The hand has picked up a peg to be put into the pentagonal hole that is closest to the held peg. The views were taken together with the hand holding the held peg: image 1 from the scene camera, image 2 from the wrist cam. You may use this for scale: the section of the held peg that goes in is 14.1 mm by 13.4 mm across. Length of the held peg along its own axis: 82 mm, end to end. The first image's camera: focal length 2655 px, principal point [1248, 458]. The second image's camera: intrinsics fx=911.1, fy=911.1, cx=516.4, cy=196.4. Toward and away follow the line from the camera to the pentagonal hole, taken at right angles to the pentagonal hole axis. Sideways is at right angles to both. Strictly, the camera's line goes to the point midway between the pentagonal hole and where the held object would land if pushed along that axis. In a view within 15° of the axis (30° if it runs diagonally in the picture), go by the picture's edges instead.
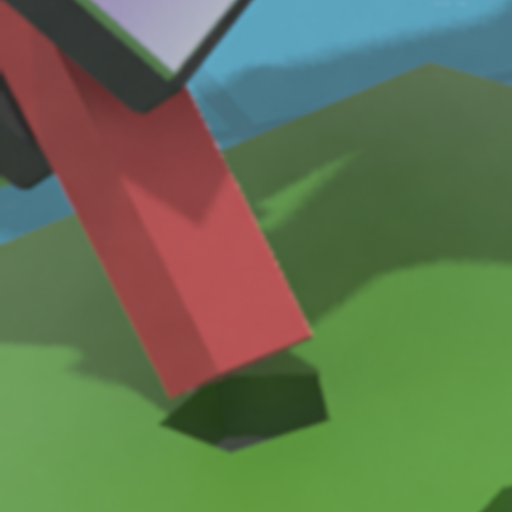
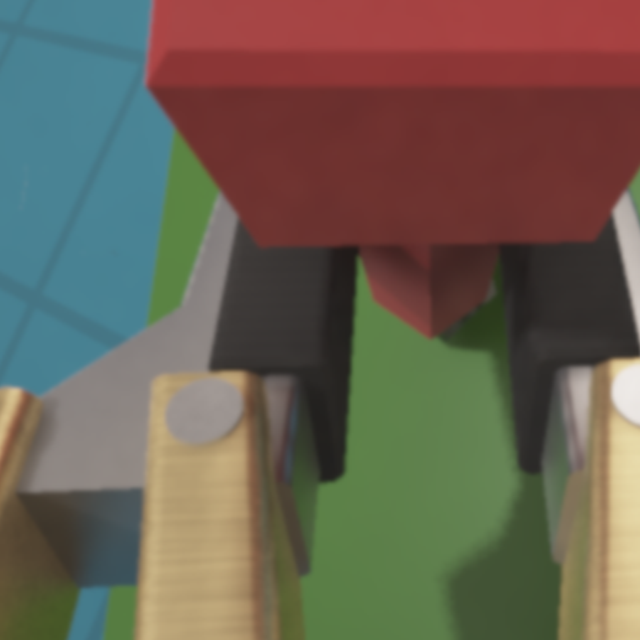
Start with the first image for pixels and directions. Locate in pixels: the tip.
[249, 363]
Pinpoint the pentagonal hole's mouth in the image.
[250, 408]
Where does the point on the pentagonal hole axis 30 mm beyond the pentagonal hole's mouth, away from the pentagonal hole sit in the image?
[192, 102]
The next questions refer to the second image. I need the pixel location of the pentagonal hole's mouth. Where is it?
[445, 282]
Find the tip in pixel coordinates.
[429, 281]
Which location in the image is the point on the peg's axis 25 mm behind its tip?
[429, 227]
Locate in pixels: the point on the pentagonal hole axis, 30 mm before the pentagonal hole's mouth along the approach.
[290, 211]
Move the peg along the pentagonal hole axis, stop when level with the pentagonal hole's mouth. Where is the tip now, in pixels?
[447, 289]
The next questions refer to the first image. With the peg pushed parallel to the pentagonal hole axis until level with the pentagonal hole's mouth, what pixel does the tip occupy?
[256, 403]
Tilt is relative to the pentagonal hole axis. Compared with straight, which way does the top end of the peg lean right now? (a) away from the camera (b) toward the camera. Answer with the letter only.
a
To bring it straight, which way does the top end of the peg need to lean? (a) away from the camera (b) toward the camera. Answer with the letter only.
b
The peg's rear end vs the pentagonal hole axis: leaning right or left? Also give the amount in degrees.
15 deg left
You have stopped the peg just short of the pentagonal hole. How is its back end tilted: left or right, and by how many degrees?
Left, 15°
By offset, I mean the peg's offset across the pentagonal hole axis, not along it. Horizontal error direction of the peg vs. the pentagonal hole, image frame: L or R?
R
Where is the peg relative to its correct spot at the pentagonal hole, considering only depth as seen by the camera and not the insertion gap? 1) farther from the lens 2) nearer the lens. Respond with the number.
1
